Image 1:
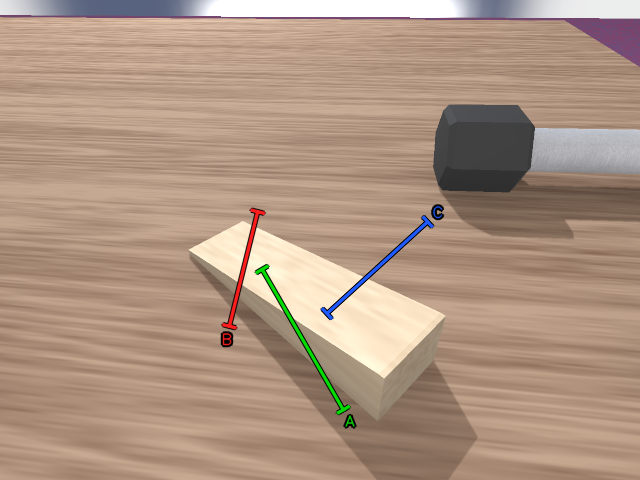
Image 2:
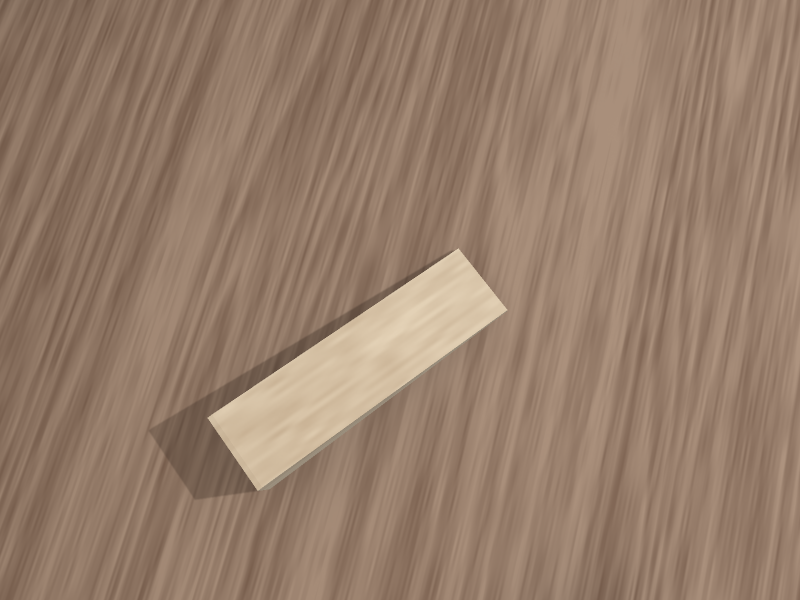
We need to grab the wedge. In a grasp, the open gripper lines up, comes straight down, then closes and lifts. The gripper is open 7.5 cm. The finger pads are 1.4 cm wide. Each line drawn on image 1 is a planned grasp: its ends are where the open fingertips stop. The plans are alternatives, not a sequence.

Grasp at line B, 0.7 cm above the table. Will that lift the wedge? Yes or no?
No

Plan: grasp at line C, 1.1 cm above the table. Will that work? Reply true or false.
false

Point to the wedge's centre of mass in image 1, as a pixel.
(319, 305)
